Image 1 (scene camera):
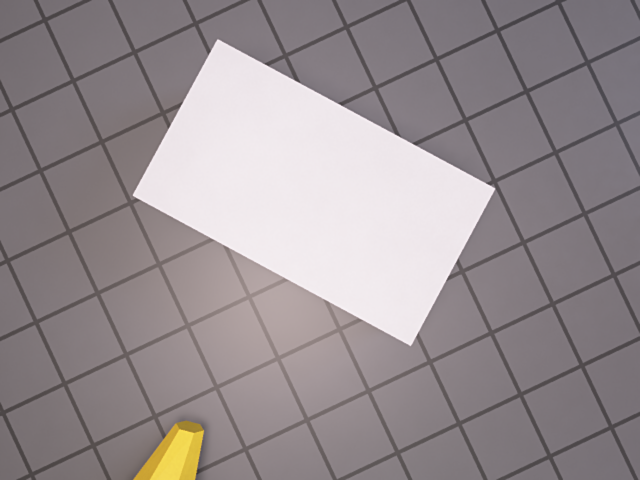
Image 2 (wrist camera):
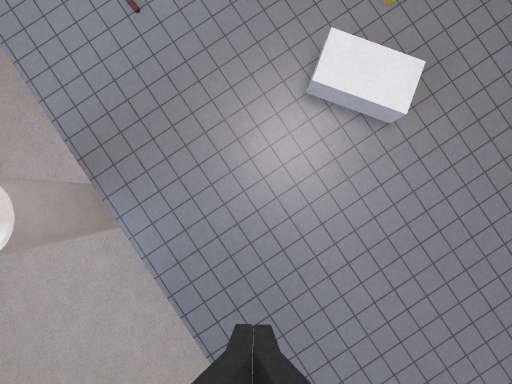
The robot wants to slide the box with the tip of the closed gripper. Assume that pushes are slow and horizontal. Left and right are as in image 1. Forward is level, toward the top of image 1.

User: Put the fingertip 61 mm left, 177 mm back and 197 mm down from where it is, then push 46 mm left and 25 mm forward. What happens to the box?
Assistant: It slides, and turns counterclockwise by about 20° (seen from above).
